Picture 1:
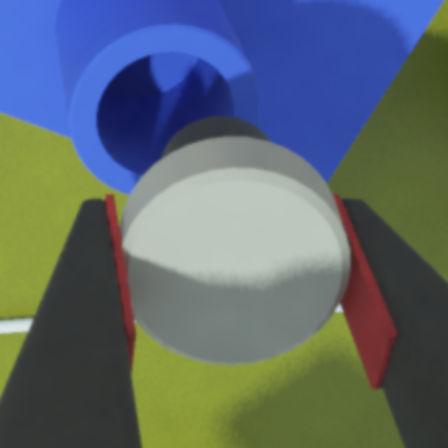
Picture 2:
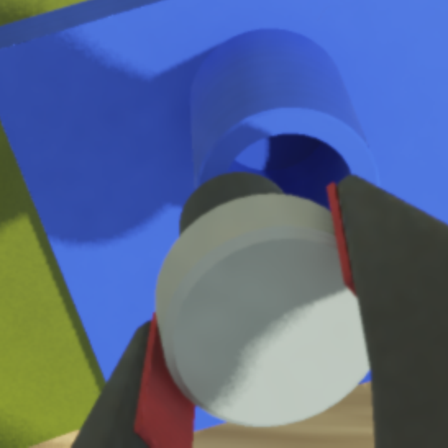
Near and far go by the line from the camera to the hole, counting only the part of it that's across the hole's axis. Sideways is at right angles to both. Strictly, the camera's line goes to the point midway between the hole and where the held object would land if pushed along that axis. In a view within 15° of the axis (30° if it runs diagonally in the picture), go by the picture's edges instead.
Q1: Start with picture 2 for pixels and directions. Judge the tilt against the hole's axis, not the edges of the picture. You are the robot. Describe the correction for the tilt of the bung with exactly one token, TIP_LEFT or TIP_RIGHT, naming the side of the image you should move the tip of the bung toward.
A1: TIP_RIGHT
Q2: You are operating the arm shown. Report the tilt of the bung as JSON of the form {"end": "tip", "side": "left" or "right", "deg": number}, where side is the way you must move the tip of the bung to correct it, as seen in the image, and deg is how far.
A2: {"end": "tip", "side": "right", "deg": 7}
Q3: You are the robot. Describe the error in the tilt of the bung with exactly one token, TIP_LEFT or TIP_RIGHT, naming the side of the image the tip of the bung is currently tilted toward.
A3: TIP_LEFT
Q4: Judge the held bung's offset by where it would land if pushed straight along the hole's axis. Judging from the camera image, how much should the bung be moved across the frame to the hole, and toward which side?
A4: 7.5 mm toward the right
